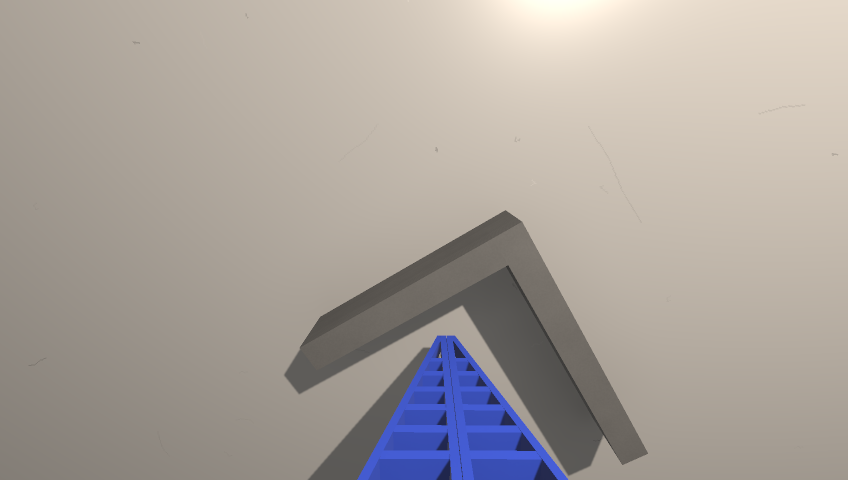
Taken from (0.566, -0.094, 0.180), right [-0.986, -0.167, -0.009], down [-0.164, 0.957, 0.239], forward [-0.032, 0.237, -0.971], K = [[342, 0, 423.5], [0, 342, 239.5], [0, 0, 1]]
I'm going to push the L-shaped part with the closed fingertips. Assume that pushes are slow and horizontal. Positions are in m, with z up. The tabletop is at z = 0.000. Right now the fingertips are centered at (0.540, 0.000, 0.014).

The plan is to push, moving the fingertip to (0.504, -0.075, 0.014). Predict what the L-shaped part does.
It slides, and turns clockwise by about 15° (seen from above).

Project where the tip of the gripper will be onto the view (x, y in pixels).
(545, 217)

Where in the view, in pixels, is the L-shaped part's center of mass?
(496, 319)

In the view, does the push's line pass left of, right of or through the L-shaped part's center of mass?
Left of it

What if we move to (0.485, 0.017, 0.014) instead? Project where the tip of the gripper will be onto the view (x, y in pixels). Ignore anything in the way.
(536, 383)
